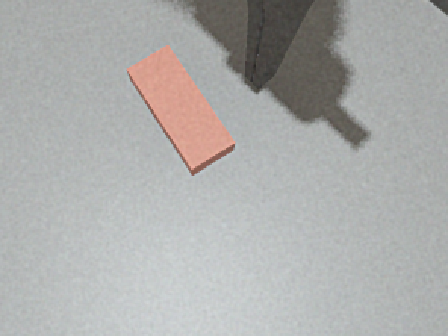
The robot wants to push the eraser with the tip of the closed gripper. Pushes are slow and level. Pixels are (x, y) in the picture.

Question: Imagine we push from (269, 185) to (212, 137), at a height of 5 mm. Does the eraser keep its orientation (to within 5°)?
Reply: Yes.
